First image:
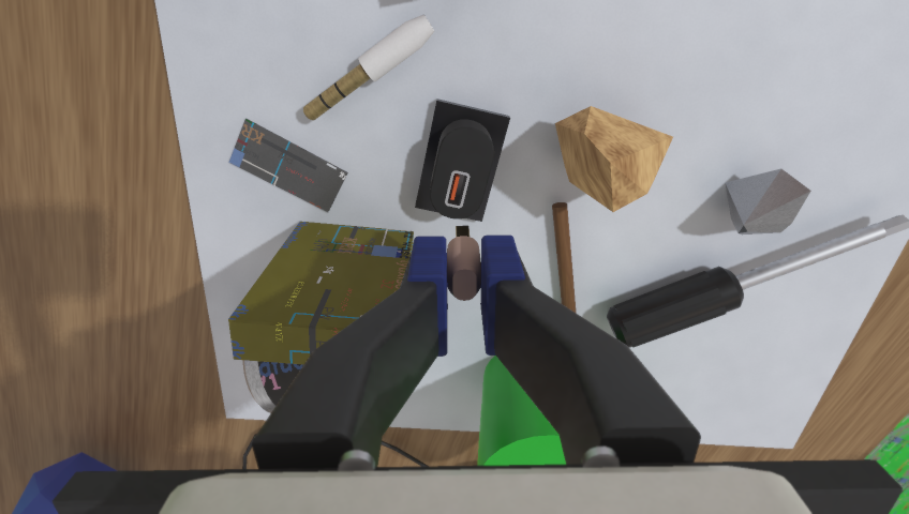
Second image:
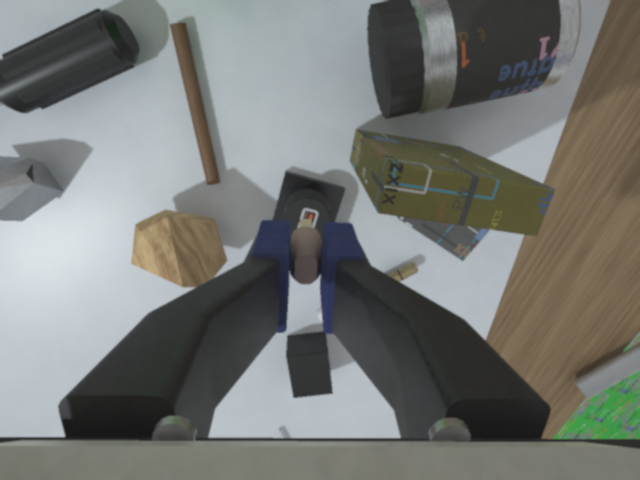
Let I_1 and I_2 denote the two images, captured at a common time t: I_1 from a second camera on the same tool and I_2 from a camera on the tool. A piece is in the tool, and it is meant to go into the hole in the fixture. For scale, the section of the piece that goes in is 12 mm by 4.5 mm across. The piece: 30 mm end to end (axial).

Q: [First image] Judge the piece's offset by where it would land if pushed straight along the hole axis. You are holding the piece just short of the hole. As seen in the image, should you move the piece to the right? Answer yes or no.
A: No

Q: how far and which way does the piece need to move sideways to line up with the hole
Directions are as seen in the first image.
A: 1 mm left

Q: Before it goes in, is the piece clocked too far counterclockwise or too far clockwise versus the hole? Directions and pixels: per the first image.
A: counterclockwise

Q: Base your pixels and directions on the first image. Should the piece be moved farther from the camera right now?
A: No
